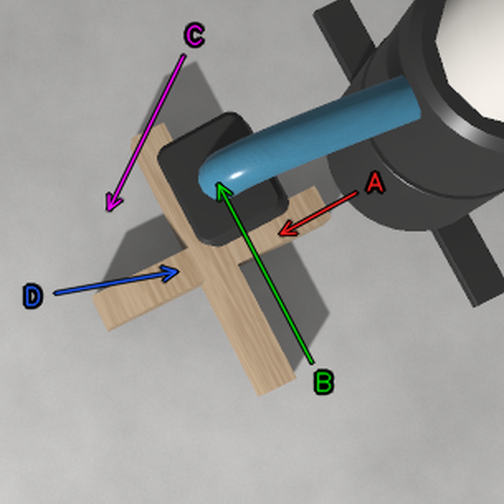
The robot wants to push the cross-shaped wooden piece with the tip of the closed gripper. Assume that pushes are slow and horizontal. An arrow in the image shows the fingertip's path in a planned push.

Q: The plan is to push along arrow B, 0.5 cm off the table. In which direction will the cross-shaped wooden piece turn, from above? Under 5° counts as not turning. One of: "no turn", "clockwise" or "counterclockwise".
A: counterclockwise
